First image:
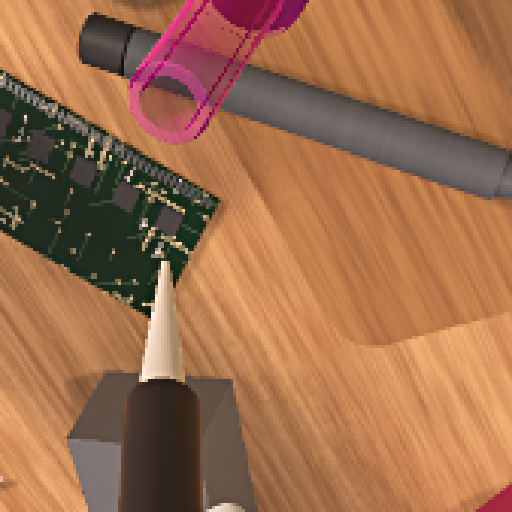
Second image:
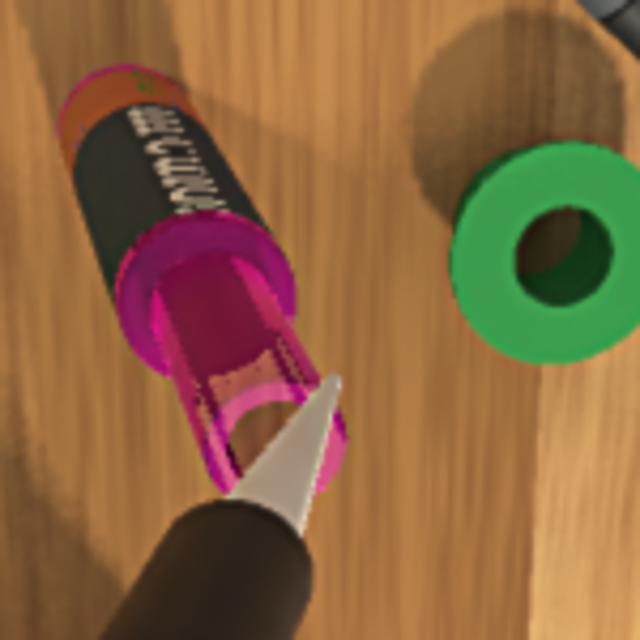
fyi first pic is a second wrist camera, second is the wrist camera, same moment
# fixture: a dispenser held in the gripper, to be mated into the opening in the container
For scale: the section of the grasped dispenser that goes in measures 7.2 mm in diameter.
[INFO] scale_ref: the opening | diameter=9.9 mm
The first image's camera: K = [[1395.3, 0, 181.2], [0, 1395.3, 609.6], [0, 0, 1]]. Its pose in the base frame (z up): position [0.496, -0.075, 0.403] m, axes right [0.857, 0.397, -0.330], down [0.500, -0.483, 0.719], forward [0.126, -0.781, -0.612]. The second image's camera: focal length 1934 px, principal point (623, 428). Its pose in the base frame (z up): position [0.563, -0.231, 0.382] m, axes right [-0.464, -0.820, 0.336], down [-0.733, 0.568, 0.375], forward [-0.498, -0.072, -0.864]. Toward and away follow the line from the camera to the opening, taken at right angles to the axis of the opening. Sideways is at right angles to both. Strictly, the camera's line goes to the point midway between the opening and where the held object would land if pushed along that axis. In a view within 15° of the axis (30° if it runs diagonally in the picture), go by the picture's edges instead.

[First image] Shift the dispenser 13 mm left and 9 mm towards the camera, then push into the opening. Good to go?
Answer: No. Swing the dispenser's tail end 12.8° left and 16.6° away from the camera, pivoting on its tip. Then make that move, and push it straight in.
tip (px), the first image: (165, 264)
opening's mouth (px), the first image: (168, 104)
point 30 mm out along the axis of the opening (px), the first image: (101, 203)
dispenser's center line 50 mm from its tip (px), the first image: (161, 442)
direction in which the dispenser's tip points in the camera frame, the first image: [0.00, -0.66, 0.75]
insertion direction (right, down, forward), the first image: [0.33, -0.72, 0.61]
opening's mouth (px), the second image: (276, 446)
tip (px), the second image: (333, 380)
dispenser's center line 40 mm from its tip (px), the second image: (241, 560)
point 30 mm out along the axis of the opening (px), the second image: (338, 578)
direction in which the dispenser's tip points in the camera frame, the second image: [0.01, -0.33, 0.94]
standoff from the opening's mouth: 23 mm
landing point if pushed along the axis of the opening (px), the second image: (284, 296)
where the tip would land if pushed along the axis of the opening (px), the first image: (210, 187)
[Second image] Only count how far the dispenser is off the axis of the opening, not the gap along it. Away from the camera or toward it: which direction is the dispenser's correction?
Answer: Away from the camera.
